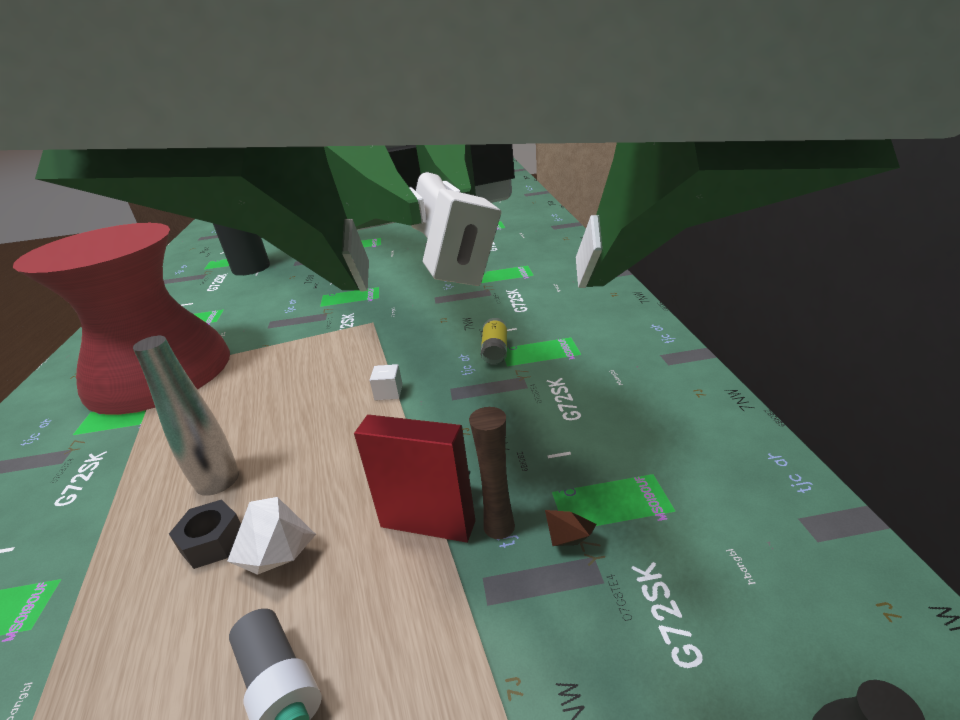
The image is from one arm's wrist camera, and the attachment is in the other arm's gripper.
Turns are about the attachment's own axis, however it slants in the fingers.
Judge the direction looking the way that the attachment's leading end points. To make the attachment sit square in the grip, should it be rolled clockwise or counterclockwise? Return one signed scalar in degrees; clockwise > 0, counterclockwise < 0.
22.7
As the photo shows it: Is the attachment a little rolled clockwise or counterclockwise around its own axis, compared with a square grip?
Clockwise
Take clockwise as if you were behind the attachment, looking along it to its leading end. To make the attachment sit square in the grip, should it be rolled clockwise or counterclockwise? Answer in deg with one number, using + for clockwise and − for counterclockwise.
22.7
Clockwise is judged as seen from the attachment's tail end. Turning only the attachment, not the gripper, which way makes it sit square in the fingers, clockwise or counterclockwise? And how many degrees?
22.7° clockwise
